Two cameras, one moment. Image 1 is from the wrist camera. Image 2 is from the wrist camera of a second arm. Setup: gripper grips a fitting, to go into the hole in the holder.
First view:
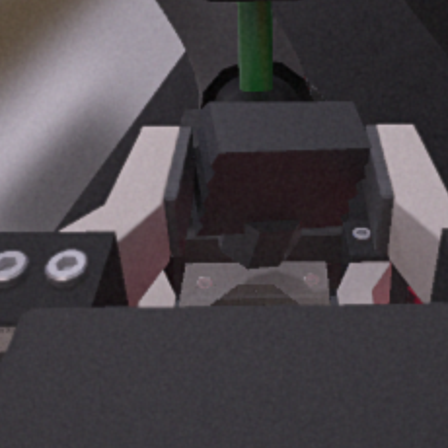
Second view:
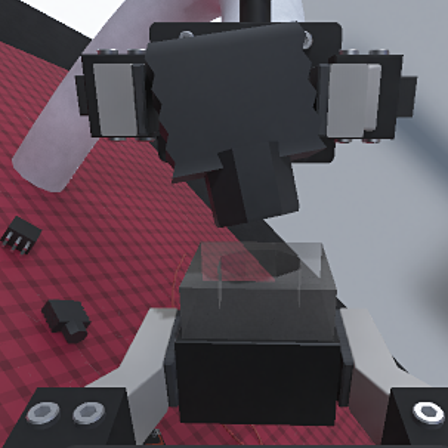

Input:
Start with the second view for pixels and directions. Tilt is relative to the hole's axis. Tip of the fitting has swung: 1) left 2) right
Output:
2
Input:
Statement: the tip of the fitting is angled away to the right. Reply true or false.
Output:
true
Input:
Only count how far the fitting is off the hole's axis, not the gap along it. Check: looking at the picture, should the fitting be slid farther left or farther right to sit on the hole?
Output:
Farther right
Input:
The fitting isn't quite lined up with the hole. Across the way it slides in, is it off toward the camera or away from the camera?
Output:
toward
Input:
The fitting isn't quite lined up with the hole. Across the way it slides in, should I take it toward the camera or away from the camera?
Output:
away
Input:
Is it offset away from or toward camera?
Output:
Toward
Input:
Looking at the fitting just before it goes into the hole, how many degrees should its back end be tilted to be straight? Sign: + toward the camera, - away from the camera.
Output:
+13°
